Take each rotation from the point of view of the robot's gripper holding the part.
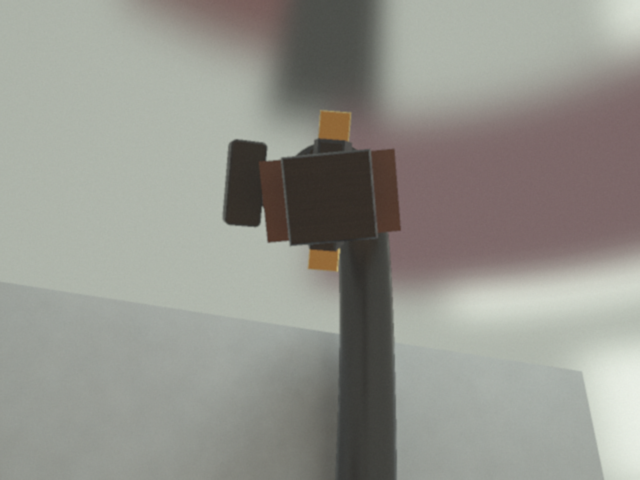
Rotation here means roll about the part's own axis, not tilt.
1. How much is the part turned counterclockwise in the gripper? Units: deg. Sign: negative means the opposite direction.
-10.0
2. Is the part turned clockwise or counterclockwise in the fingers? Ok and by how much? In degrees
10.0° clockwise
